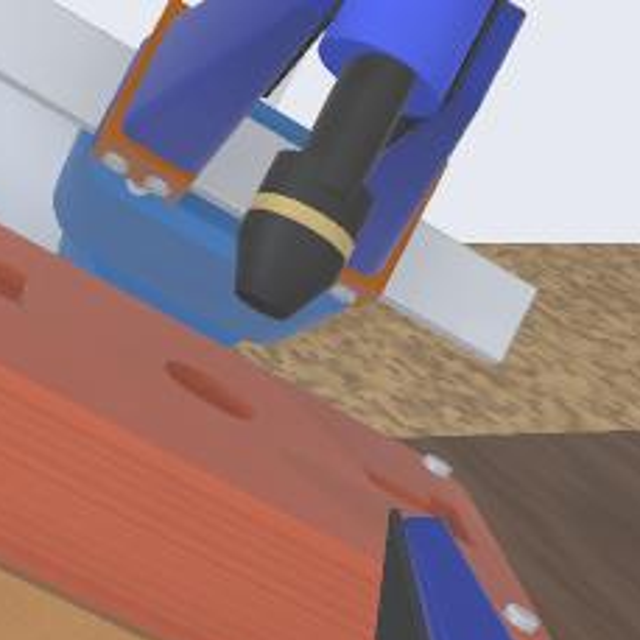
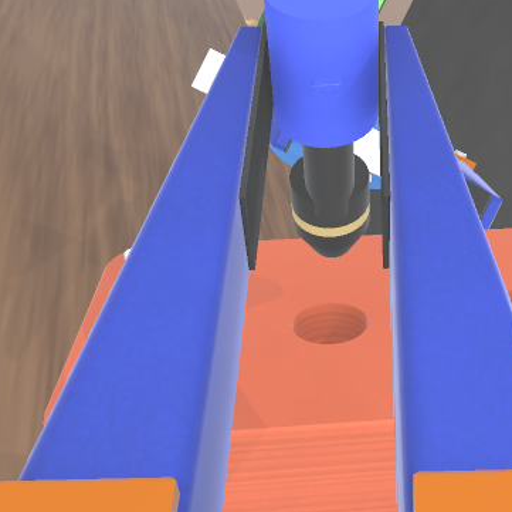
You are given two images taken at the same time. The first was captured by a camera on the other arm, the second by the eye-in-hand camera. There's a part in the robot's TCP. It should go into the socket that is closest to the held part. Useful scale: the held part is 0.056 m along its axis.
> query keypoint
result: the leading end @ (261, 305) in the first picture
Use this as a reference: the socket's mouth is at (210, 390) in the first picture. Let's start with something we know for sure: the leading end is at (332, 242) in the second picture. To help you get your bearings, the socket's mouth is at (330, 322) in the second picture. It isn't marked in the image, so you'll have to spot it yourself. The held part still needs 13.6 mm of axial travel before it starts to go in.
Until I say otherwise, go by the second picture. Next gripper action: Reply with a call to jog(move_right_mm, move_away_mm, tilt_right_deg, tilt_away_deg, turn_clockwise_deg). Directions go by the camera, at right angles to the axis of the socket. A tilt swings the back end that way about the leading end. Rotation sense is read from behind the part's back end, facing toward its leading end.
jog(-0.8, -5.4, 1, 22, 0)
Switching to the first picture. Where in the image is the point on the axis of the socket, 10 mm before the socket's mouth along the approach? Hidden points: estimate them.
(249, 323)
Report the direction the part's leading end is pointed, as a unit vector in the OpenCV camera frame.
[-0.46, 0.89, -0.01]
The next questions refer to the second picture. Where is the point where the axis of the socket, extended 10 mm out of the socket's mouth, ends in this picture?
(328, 274)
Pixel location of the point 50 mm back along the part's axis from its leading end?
(322, 19)
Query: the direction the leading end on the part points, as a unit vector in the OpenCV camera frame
[-0.02, 0.76, 0.65]
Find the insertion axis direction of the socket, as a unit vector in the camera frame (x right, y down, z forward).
[0.00, 0.95, 0.31]
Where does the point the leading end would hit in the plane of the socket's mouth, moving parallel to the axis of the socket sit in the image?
(334, 307)
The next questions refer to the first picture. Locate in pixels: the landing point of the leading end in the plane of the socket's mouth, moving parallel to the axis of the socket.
(206, 399)
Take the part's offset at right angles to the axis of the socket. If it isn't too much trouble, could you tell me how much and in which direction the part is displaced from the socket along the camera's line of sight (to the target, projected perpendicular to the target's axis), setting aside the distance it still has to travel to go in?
5 mm toward the camera
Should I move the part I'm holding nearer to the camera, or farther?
I should move it farther.
